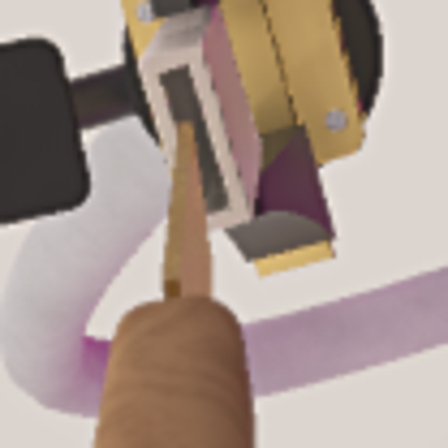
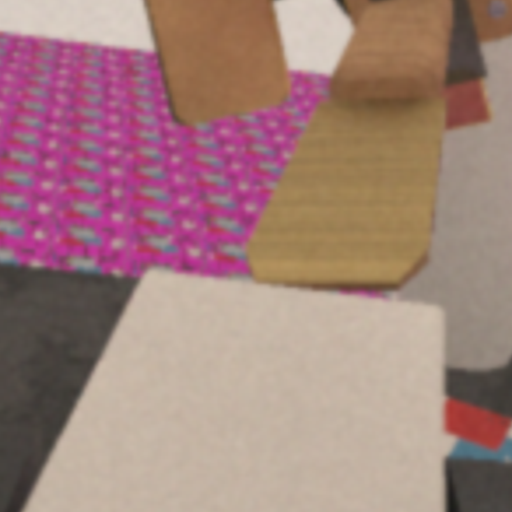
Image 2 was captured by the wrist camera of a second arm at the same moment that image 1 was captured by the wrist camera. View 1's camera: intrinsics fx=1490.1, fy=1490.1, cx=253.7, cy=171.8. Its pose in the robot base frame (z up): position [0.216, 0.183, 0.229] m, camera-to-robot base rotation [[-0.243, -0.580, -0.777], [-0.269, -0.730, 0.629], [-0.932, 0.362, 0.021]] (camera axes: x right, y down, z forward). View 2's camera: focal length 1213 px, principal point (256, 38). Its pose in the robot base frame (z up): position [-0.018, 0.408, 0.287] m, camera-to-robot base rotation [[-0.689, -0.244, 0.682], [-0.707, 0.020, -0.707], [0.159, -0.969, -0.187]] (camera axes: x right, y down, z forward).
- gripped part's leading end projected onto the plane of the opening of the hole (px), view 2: (316, 338)
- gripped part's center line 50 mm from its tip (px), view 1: (189, 304)
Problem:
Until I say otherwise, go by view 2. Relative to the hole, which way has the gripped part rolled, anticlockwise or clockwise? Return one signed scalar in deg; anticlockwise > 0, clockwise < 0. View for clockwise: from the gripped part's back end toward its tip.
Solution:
-8
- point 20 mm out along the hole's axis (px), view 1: (184, 175)
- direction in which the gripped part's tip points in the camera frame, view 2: [-0.18, 0.22, -0.96]
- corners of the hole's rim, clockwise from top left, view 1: (158, 73), (188, 64), (232, 208), (202, 216)
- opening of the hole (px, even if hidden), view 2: (288, 333)
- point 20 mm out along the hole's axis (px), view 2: (310, 241)
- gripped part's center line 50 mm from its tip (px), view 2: (371, 139)
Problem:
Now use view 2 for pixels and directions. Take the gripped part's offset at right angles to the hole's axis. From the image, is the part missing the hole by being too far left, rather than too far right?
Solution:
No
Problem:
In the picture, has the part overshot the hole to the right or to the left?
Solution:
It has overshot to the right.
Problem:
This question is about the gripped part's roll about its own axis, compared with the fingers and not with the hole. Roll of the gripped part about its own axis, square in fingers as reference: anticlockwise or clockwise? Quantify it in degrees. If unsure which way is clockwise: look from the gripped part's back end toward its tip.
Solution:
anticlockwise, 12°
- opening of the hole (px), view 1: (195, 141)
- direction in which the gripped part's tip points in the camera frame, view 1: [-0.02, -0.28, 0.96]
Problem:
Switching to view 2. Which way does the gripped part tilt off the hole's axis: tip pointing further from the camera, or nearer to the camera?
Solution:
nearer
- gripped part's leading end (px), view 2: (326, 286)
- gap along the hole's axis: 11 mm
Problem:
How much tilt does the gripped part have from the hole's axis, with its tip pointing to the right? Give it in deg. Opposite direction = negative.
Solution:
-3
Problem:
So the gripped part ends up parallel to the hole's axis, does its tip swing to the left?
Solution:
no
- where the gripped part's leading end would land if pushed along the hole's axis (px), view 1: (202, 157)
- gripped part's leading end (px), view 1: (196, 176)
